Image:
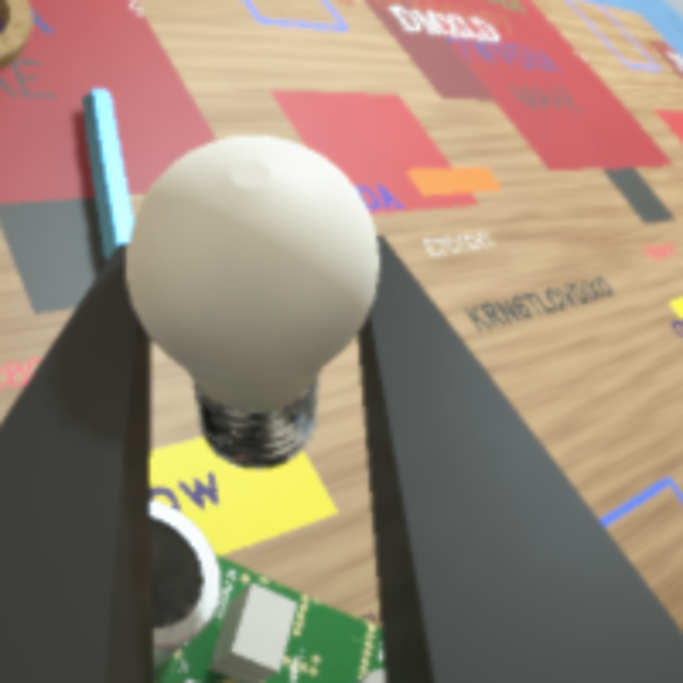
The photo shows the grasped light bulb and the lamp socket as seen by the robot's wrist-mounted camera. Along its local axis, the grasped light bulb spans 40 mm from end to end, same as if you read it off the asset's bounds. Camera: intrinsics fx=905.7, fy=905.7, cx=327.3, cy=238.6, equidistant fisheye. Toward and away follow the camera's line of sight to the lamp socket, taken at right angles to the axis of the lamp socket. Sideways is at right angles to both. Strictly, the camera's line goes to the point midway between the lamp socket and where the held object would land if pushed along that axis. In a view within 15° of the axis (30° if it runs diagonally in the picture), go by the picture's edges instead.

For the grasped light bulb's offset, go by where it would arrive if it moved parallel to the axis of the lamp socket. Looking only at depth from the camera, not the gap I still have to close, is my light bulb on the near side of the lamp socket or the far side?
It's on the far side.
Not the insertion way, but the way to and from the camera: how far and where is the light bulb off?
16 mm too far from the camera
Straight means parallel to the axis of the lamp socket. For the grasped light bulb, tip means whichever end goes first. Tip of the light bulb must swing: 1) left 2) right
1
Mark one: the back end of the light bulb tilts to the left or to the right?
left
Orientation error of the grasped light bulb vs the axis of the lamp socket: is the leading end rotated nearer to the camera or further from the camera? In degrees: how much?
18 deg further
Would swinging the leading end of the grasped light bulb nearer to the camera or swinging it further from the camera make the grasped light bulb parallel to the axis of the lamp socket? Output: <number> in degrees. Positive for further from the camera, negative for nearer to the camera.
-18
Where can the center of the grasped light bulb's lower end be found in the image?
(257, 420)
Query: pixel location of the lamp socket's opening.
(145, 569)
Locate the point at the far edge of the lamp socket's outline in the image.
(179, 530)
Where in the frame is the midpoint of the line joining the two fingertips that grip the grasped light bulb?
(252, 250)
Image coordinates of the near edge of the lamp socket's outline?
(109, 611)
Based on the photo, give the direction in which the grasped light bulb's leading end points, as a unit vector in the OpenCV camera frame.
[-0.05, 0.66, 0.75]
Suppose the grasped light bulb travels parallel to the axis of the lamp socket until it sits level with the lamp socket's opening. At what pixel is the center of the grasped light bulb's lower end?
(206, 480)
